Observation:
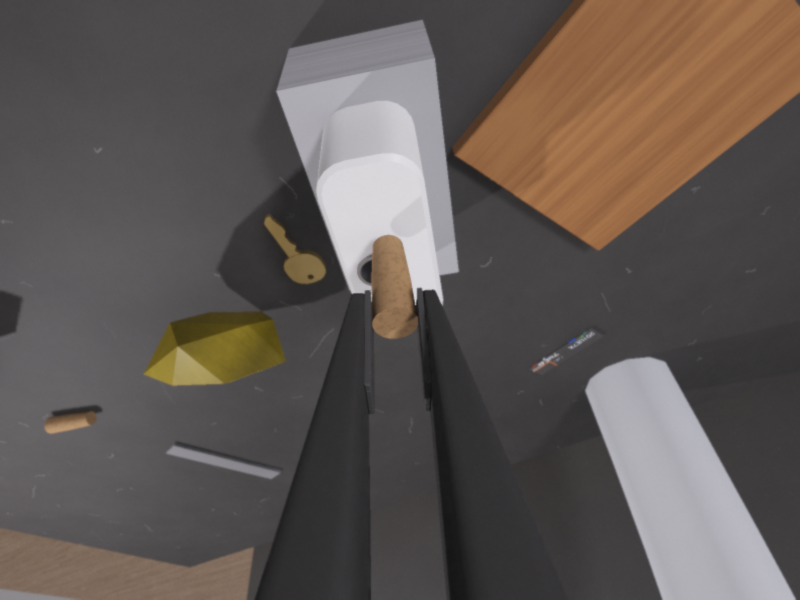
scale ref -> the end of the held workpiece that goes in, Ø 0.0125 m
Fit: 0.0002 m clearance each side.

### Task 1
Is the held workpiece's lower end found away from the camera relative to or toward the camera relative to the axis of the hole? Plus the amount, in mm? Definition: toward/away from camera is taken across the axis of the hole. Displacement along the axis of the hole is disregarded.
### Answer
14.3 mm toward

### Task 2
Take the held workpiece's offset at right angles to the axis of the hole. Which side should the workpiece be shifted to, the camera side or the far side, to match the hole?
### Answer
The far side, 14.3 mm.

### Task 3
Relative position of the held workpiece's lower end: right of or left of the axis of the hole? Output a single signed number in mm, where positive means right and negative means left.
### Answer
+4.0

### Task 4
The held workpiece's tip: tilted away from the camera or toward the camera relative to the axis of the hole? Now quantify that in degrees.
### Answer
2 degrees away

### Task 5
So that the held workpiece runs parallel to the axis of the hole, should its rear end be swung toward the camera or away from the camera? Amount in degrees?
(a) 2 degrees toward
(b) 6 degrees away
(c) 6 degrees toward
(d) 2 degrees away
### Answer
d

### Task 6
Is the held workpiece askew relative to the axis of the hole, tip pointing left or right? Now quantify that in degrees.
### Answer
1 degree left
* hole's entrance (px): [378, 272]
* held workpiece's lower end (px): [387, 247]
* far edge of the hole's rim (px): [378, 284]
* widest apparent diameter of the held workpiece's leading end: 31 px
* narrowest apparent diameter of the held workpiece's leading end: 24 px
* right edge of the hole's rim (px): [395, 271]
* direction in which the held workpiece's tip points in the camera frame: [-0.08, -0.70, 0.71]
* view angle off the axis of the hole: 43 degrees
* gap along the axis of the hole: 3.3 mm
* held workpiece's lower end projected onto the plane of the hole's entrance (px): [387, 241]
